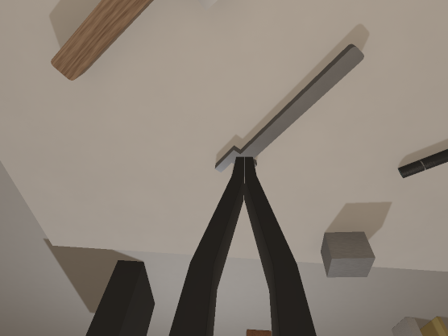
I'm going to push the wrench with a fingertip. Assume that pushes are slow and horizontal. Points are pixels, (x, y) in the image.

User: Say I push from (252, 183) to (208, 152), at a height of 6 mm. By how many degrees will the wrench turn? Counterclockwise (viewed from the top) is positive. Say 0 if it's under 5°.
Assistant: -29
